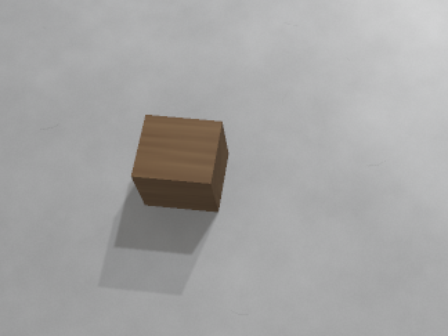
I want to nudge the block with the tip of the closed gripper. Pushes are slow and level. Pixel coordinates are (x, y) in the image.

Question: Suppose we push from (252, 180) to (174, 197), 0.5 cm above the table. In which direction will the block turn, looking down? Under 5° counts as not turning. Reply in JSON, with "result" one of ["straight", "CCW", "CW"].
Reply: {"result": "CW"}

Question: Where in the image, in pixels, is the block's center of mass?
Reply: (182, 164)

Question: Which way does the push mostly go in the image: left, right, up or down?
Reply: left
